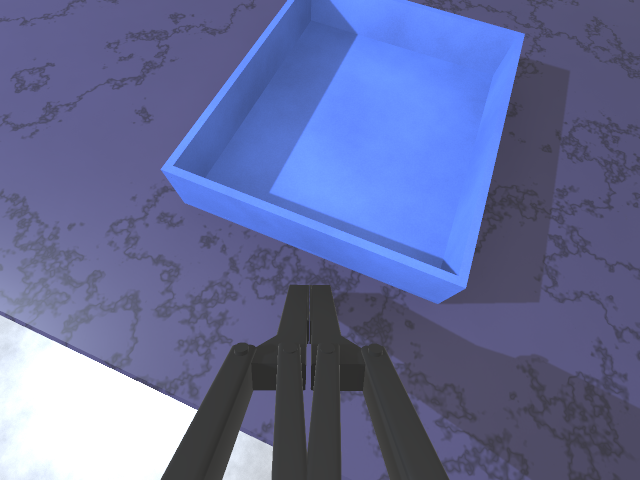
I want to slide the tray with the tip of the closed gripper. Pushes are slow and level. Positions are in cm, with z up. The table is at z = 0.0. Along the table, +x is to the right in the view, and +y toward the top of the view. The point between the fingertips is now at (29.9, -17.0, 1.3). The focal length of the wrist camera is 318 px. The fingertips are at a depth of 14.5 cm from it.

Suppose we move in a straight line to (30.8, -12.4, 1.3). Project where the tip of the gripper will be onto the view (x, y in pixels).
(328, 206)

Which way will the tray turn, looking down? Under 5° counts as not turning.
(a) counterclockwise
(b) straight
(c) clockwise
b

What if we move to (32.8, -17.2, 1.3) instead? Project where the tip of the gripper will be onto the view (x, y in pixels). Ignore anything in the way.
(373, 299)

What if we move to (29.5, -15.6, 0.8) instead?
(301, 268)
